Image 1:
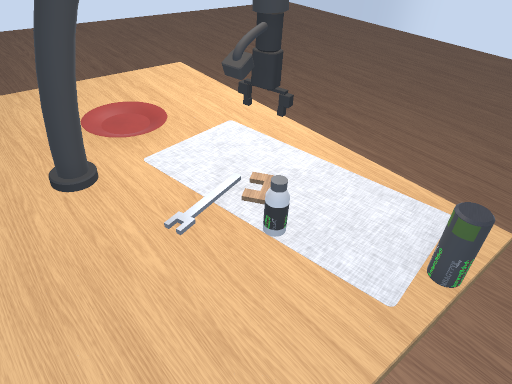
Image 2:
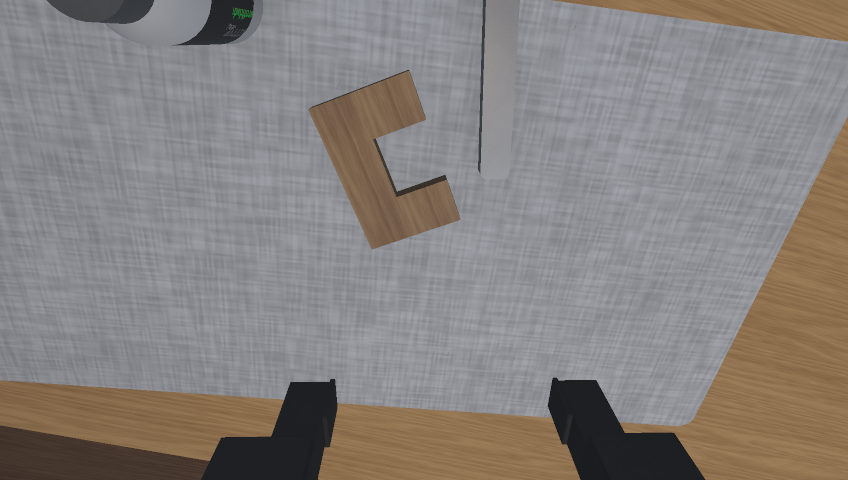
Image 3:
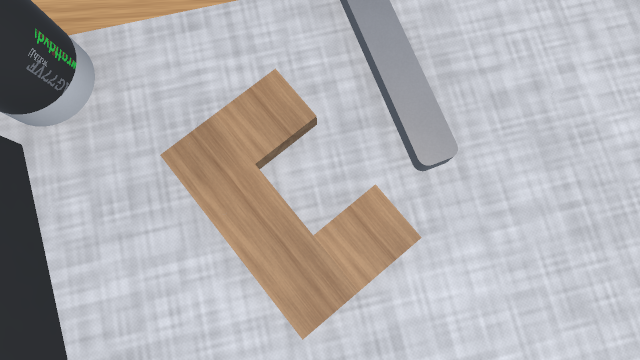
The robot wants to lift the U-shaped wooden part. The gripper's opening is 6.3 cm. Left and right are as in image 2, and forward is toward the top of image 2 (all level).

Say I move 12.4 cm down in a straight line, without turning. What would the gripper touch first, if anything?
Nothing
